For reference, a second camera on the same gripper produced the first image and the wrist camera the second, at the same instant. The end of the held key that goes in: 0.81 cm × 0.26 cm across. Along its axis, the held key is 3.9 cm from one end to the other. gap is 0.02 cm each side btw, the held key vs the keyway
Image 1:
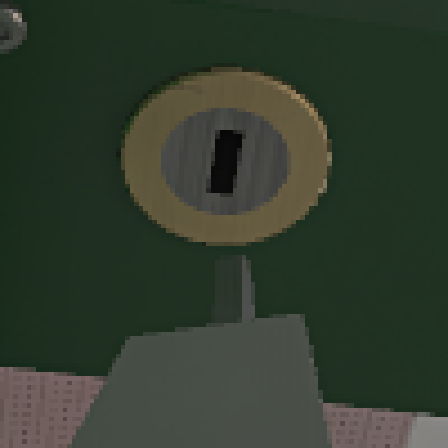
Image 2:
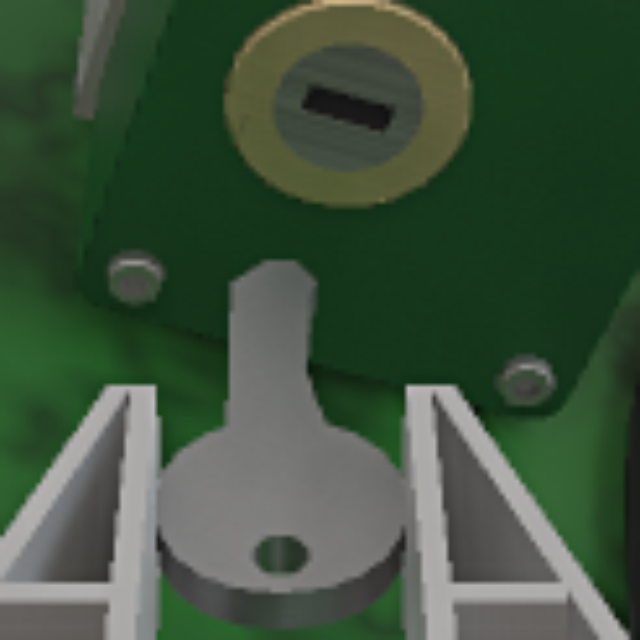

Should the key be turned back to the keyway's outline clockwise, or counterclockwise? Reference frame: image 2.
clockwise
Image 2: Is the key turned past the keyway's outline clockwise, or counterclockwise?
counterclockwise
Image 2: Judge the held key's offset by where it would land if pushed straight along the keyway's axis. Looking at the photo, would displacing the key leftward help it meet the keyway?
No
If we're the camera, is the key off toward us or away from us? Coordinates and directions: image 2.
toward us
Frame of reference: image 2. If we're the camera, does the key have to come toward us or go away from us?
away from us
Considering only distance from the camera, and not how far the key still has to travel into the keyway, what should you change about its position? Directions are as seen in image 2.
Move it farther from the camera
